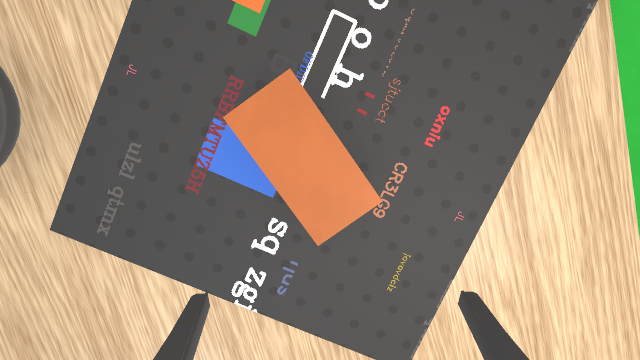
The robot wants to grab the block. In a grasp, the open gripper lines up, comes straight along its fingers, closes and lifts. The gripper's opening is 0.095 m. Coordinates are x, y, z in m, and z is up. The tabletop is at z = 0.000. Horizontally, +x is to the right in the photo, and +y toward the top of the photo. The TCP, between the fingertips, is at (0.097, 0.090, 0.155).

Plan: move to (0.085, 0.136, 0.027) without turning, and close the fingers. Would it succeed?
Yes.

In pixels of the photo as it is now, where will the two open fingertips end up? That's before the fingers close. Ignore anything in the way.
(240, 153) and (372, 154)
